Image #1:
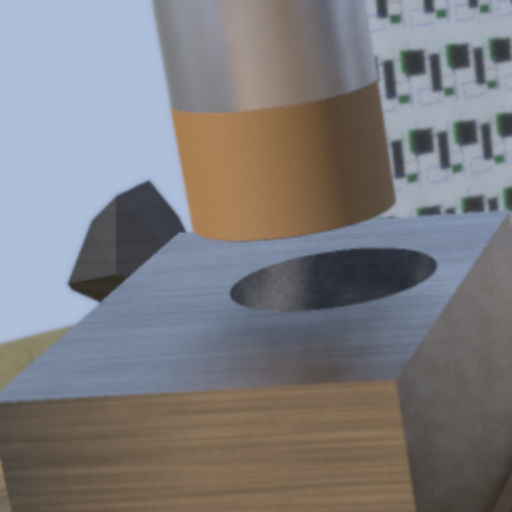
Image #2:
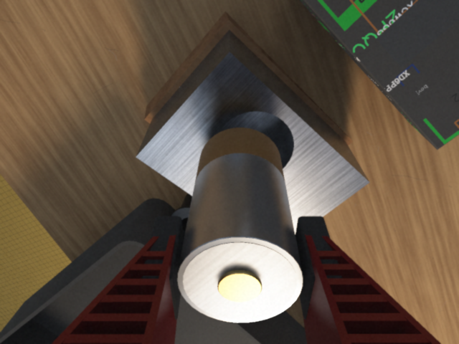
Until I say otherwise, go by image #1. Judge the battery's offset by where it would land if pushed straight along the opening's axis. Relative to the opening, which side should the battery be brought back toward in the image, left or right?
Right
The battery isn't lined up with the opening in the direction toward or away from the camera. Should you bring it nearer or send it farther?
Nearer
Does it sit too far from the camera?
Yes.
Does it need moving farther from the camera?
No.
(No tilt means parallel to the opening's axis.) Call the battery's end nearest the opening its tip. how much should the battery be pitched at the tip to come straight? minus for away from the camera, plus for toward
-2°
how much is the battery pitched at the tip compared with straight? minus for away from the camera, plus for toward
+2°
